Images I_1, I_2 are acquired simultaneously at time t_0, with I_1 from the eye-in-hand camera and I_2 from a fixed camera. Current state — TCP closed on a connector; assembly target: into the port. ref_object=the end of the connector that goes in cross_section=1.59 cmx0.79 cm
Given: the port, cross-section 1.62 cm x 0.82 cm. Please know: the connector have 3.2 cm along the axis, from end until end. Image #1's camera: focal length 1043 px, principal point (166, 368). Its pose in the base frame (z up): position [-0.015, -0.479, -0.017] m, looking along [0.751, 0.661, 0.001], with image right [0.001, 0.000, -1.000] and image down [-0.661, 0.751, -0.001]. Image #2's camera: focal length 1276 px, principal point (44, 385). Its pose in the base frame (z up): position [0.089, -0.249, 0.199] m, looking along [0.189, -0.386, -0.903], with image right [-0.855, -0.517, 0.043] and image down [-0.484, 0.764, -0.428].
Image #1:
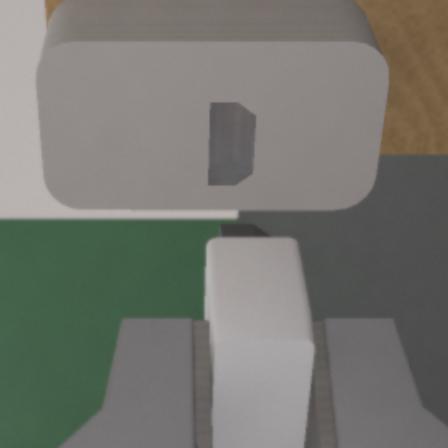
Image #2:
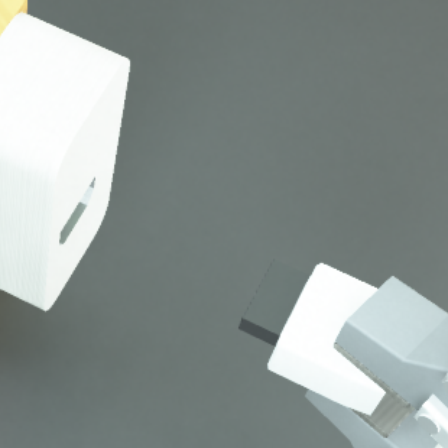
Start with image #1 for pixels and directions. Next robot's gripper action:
It's lined up and straight, so push it straight in.
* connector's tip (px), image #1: (245, 269)
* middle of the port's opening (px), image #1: (231, 145)
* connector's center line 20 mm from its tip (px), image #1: (254, 351)
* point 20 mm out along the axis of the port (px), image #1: (237, 199)
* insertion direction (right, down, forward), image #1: [0.00, -0.62, 0.79]
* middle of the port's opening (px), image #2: (76, 214)
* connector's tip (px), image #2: (254, 297)
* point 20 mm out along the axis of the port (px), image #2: (161, 253)
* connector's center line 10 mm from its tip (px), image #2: (298, 318)
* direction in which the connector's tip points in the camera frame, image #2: [-0.88, -0.44, 0.17]
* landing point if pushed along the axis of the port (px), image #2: (76, 214)
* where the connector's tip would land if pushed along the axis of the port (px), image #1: (231, 145)
